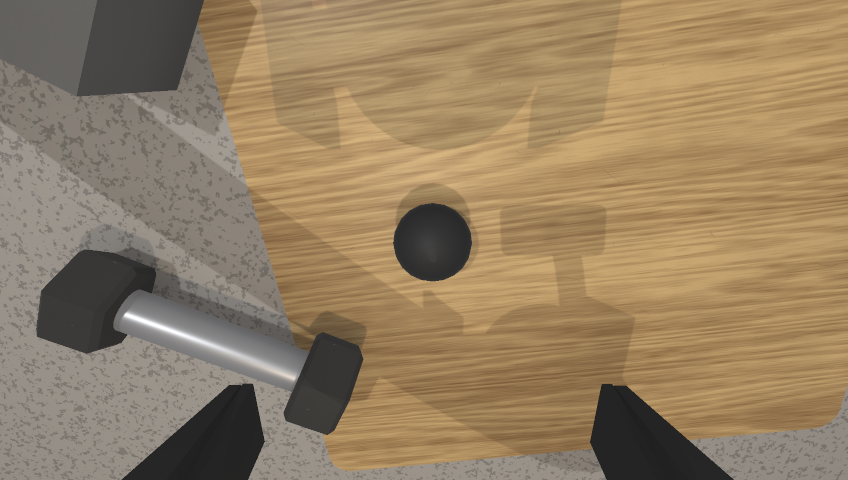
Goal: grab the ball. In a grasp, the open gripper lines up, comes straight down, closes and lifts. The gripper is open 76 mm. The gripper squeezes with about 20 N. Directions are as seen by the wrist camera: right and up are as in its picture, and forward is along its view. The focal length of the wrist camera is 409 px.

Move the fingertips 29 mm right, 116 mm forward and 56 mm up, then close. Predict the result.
A finger hits the ball on the way in.

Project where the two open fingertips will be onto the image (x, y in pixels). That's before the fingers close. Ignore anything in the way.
(407, 207) and (556, 207)

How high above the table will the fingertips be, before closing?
19 mm

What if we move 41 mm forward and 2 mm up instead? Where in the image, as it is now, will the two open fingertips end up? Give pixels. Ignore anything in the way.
(310, 352) and (542, 352)

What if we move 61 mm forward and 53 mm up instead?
(324, 204) and (527, 204)

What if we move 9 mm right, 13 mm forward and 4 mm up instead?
(313, 377) and (606, 377)

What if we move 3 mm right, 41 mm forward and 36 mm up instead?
(317, 250) and (550, 250)

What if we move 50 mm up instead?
(260, 192) and (594, 191)

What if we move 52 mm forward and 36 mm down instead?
(318, 451) and (533, 451)

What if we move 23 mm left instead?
(159, 412) and (494, 413)
